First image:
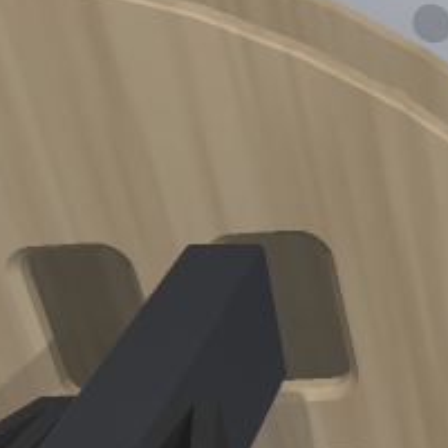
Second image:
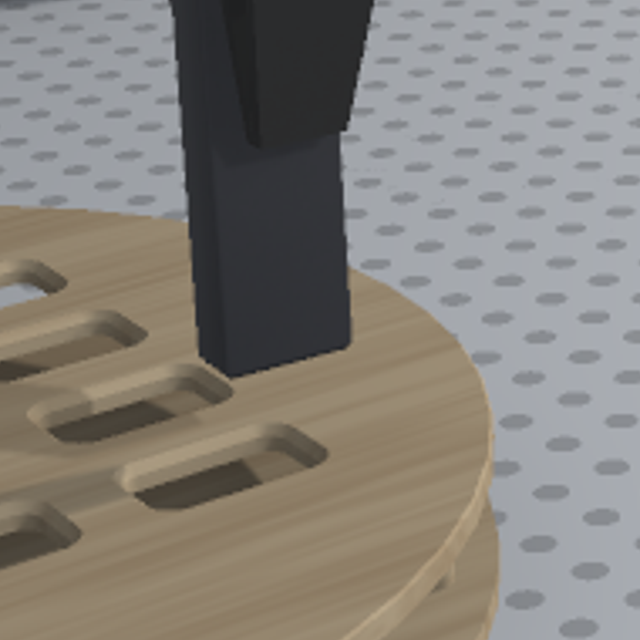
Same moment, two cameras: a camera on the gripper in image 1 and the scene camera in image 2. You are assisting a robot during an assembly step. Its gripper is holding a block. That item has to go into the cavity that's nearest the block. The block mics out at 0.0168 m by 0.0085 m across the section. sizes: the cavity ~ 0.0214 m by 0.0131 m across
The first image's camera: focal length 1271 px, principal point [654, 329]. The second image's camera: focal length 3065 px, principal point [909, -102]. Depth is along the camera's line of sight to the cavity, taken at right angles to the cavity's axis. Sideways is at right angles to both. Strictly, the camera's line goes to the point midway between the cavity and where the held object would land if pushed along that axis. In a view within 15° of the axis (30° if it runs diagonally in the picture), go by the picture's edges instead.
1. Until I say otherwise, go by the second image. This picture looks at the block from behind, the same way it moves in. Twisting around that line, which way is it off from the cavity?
Clockwise.
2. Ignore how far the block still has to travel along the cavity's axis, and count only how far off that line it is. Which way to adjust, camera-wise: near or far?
Near.
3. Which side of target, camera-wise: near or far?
Far.
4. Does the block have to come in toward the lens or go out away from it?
in
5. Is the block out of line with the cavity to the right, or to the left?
right
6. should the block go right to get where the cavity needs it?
no
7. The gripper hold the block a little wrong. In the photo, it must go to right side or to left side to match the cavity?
Left side
